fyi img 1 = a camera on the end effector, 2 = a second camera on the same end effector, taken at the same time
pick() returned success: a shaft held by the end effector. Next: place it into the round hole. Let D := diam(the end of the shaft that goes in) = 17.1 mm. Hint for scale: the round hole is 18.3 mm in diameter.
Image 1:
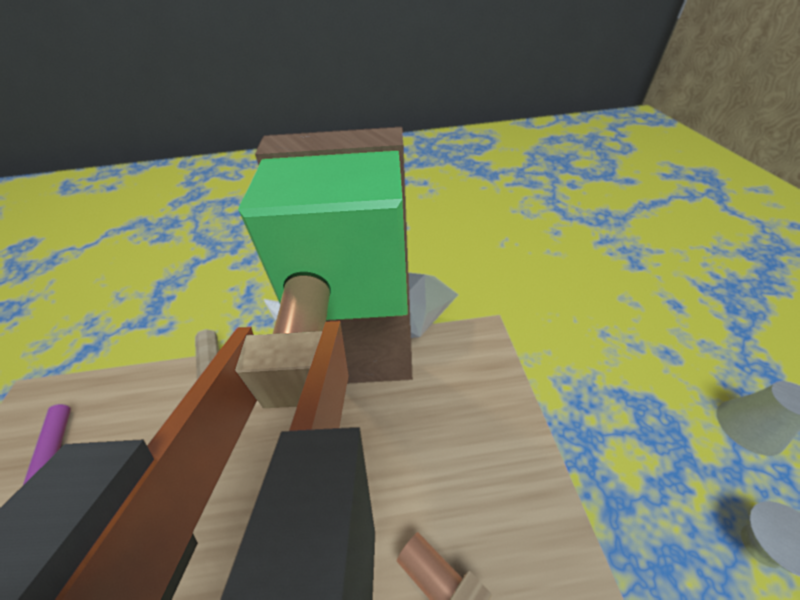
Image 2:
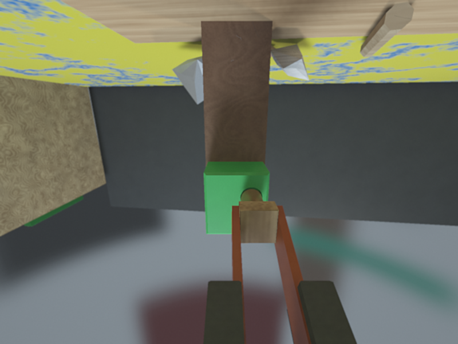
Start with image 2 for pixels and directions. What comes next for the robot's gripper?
It's lined up and straight, so slide it straight in.
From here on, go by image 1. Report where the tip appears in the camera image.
(307,292)
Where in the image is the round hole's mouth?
(307,288)
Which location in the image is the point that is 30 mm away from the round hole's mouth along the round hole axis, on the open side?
(294,352)
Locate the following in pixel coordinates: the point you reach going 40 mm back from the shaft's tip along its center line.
(288,384)
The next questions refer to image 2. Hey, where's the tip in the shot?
(251,198)
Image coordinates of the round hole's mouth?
(251,197)
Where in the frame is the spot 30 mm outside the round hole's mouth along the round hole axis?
(256,216)
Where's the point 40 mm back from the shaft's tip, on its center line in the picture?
(258,225)
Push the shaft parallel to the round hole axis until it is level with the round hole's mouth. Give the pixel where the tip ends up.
(251,197)
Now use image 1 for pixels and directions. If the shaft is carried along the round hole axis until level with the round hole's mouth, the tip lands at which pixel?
(308,288)
